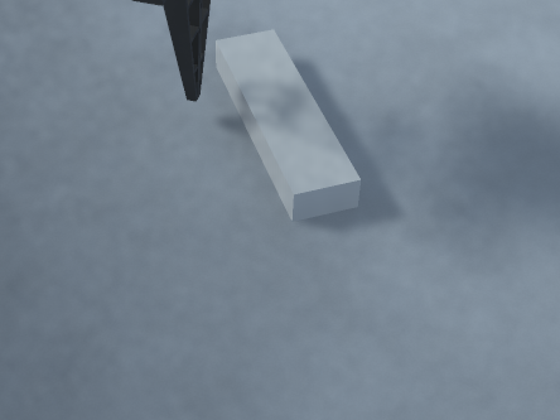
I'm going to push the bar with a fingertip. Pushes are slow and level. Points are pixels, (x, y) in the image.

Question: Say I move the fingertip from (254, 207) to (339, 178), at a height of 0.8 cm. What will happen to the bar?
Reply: It slides, and turns counterclockwise by about 25° (seen from above).

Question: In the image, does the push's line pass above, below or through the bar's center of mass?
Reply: Below it

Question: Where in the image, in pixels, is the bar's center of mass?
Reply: (282, 118)
